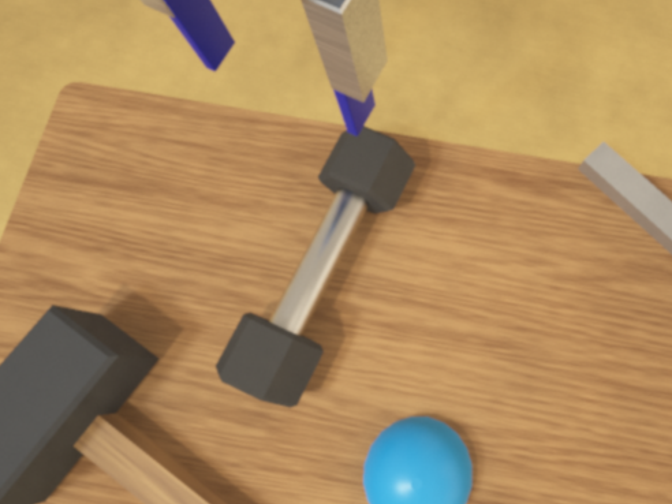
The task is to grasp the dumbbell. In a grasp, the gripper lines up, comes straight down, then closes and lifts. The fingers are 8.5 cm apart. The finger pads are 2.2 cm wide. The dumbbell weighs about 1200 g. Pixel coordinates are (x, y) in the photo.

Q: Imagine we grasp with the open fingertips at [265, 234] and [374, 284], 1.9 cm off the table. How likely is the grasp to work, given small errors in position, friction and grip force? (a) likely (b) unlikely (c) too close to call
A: a
